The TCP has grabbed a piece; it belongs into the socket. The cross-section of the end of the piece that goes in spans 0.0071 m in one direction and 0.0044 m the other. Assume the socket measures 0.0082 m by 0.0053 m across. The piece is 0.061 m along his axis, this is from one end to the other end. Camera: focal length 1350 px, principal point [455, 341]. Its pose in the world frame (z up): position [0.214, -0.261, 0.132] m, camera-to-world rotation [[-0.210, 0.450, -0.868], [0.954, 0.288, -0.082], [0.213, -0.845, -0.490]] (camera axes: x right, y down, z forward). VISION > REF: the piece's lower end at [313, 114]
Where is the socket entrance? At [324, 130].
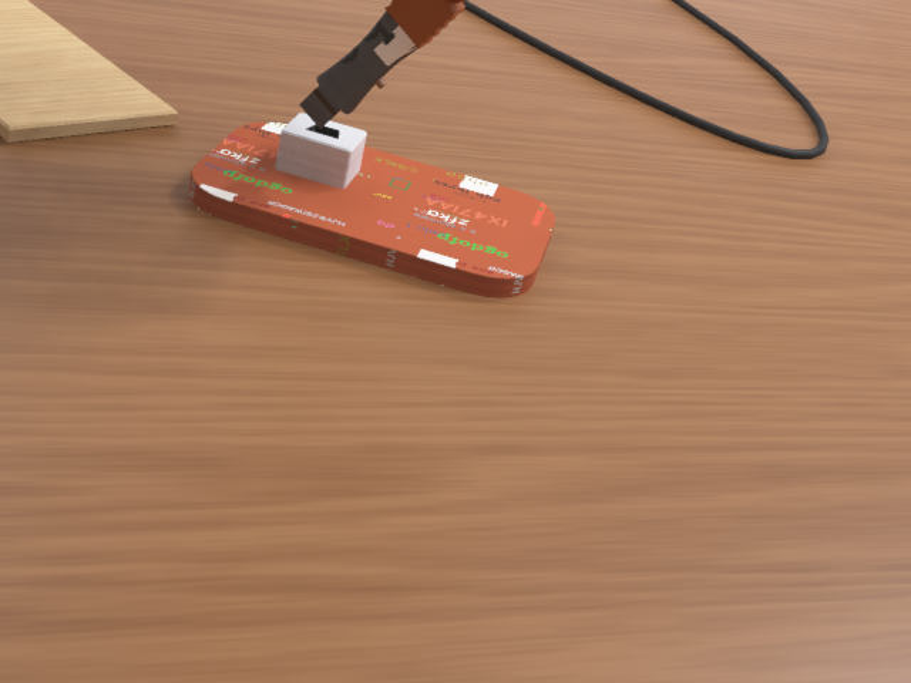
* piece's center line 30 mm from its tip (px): [403, 29]
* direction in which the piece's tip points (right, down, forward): [-0.68, 0.51, 0.52]
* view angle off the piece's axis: 60°
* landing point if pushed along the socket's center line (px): [309, 139]

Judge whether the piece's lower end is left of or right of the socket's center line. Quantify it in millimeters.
left, 3.1 mm

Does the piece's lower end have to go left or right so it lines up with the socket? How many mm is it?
right, 3.1 mm

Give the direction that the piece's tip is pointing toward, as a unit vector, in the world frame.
[-0.08, -0.55, -0.83]

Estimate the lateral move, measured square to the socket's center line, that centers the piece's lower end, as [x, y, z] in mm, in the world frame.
[-7.3, 1.4, 0.0]

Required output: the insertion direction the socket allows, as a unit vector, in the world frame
[0.00, 0.00, -1.00]

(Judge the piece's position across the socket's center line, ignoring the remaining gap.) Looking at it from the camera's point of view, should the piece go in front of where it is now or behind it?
behind

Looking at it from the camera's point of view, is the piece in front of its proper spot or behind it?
front

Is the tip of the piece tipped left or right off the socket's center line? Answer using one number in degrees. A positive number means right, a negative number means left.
-31

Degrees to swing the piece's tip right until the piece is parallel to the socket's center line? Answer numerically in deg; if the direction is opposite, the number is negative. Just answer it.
31

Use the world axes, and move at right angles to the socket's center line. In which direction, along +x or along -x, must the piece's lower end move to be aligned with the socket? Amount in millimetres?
-x, 7.3 mm

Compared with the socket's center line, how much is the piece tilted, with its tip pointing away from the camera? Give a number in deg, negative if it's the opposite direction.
14
